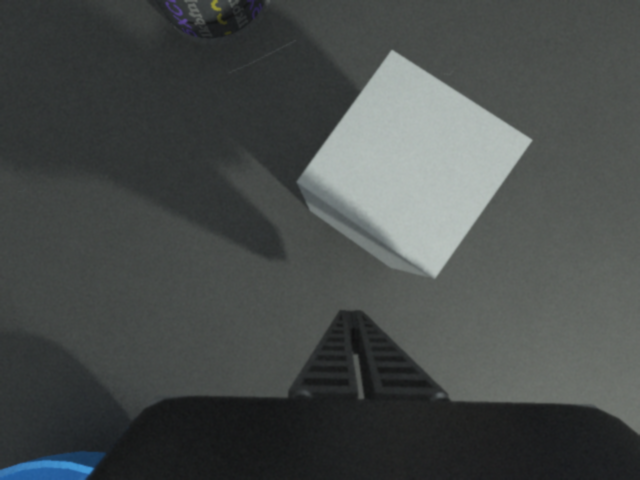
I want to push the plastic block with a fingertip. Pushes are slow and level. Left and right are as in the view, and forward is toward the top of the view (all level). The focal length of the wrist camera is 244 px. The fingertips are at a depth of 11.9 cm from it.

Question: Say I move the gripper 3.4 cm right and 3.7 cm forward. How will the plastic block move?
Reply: It slides, and turns counterclockwise by about 20° (seen from above).

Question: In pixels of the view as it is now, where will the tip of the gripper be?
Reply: (419, 246)

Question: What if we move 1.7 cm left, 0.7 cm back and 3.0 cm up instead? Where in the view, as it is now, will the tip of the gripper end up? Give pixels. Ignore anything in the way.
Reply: (311, 367)

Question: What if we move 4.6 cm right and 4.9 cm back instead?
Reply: (450, 429)

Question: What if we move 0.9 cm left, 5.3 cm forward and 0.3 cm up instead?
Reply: (331, 214)

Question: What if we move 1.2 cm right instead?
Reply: (376, 323)
